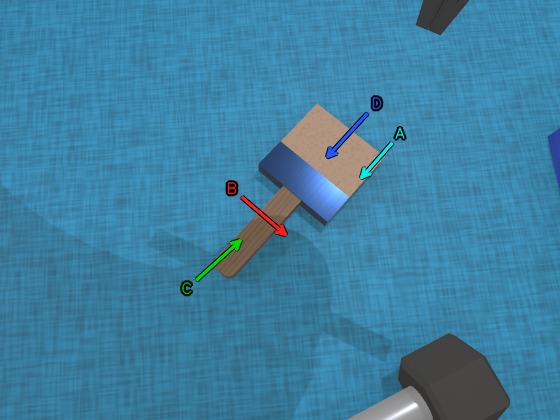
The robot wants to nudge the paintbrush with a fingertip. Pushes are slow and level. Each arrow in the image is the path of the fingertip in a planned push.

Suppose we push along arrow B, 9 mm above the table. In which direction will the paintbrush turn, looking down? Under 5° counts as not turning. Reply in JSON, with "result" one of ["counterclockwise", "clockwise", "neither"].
{"result": "counterclockwise"}
